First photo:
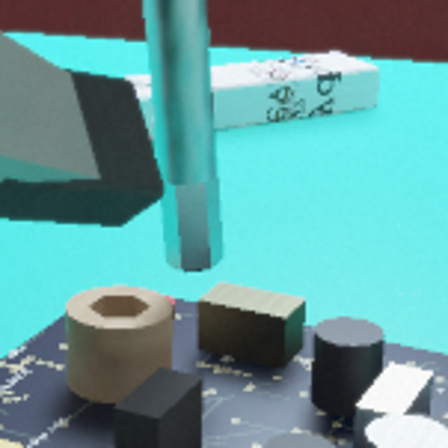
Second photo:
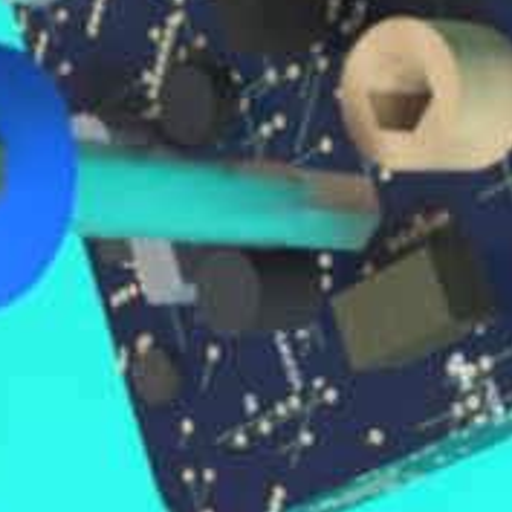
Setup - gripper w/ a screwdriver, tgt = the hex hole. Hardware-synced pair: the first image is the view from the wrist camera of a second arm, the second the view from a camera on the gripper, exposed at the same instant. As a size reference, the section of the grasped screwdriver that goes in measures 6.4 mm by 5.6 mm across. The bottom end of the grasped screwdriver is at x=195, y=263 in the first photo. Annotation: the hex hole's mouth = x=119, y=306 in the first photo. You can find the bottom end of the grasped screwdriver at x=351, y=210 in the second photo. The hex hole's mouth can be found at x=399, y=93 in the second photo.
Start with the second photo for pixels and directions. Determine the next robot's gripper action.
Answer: Swing the screwdriver's rear end 4° down in the image and 4° away from the camera, pivoting on its tip. Shift the screwdriver 9.0 mm up in the image and 1.7 mm towards the camera. Then slide it straight in.
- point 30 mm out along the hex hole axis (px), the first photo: x=119, y=26
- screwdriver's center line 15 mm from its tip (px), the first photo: x=184, y=129
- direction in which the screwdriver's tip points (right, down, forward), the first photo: [0.08, 0.92, 0.37]
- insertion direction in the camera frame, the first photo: [-0.01, 0.92, 0.39]
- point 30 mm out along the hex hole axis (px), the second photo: x=115, y=80
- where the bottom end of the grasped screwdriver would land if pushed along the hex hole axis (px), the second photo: x=379, y=210
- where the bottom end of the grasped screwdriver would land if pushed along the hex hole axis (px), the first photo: x=194, y=292

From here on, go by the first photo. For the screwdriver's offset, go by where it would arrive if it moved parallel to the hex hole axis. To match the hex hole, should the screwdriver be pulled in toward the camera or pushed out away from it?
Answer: Pulled in

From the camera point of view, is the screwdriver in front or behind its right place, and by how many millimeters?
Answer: Behind, 4.2 mm

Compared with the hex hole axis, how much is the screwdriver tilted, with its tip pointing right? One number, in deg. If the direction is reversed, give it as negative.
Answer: 5

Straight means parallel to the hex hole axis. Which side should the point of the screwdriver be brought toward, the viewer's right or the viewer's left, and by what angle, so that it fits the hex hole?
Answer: The viewer's left, 5°

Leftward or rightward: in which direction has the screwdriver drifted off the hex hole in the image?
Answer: Rightward

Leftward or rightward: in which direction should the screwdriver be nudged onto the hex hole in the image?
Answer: Leftward
